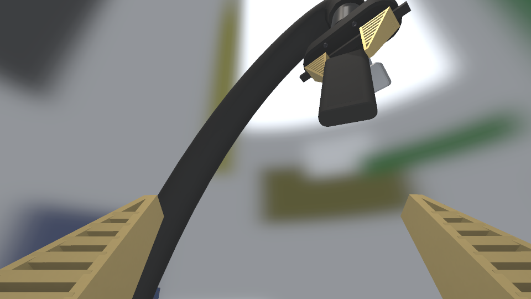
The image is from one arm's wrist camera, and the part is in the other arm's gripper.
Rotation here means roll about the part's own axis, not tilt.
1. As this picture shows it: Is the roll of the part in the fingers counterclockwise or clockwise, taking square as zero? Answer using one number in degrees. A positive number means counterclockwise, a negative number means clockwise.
-20

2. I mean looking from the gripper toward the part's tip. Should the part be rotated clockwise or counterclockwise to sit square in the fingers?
clockwise

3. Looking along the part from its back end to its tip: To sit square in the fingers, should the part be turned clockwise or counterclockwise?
clockwise

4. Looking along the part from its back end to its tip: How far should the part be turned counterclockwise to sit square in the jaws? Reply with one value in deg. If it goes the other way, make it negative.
-20
